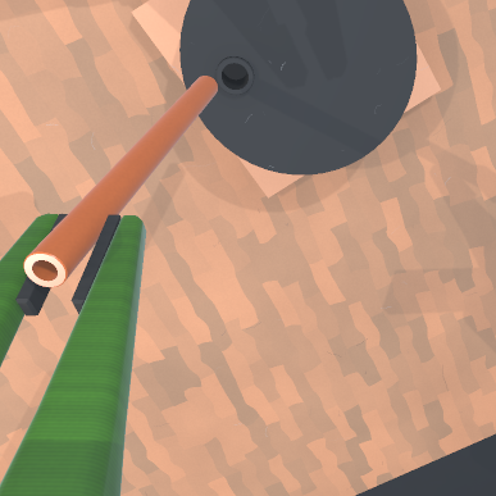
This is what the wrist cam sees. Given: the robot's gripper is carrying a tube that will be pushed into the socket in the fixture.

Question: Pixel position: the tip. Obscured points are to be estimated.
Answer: (206, 86)
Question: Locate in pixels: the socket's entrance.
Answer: (235, 76)
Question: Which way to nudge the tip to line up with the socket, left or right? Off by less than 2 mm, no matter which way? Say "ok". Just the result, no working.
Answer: Right
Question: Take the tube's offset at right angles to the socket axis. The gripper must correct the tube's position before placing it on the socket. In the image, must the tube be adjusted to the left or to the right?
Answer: To the right
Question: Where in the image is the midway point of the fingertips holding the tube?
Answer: (93, 221)
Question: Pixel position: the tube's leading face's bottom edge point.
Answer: (208, 97)
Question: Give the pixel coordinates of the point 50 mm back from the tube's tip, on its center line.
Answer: (158, 141)
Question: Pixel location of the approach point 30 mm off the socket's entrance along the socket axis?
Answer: (234, 93)
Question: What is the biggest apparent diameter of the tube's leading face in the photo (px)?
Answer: 24 px
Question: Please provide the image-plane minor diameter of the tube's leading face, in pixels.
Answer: 20 px
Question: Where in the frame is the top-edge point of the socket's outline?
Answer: (233, 63)
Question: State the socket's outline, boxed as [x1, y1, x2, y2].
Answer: [221, 63, 248, 89]
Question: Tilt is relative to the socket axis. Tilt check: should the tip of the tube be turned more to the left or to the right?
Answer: left
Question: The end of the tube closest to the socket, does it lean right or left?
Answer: It leans right.
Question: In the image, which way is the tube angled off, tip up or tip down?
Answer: Tip up
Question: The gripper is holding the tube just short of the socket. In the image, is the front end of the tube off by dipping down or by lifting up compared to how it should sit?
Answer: up
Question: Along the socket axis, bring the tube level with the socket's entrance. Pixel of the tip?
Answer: (208, 76)
